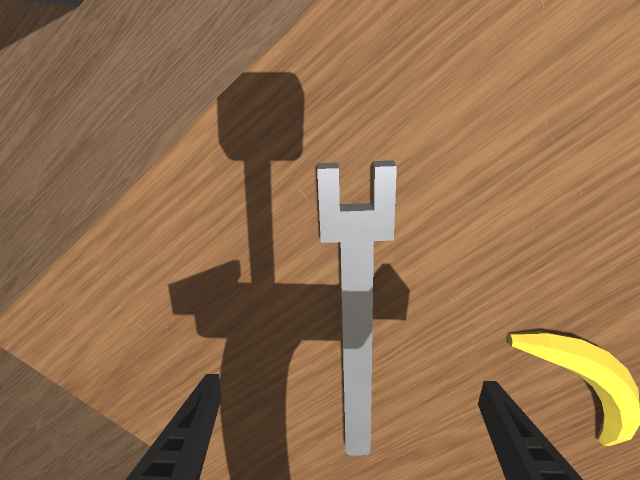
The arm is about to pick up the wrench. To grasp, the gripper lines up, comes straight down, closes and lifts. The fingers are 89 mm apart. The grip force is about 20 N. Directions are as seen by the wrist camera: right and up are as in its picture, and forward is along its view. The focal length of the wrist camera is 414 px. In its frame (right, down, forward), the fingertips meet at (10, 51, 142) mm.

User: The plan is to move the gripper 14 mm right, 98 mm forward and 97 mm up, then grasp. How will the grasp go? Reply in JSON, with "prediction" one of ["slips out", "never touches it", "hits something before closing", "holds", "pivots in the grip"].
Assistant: {"prediction": "pivots in the grip"}

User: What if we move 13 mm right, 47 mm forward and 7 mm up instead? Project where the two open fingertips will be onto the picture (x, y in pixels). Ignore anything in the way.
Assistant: (273, 334) and (469, 339)

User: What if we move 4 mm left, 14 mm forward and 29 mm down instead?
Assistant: (217, 449) and (454, 456)

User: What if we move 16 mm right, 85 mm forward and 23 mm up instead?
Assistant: (287, 289) and (450, 293)

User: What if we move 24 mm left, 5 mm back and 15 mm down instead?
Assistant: (143, 437) and (412, 444)
